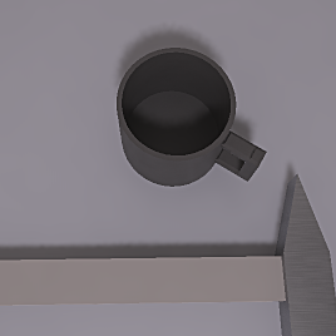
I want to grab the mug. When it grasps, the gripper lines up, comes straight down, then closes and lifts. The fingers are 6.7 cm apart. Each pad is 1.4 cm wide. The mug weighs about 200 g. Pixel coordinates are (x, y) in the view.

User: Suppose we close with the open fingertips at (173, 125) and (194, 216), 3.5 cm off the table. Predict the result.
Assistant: It's held firmly, and lifts cleanly.
